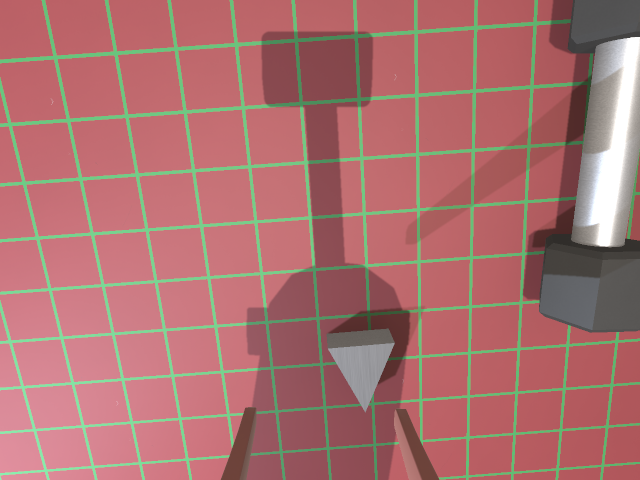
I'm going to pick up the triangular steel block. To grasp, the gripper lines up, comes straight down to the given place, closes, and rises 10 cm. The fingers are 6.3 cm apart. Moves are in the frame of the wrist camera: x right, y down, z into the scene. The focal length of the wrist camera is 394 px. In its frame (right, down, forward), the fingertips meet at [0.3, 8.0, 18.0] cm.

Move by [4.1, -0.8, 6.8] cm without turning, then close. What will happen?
A finger hits the triangular steel block on the way in.
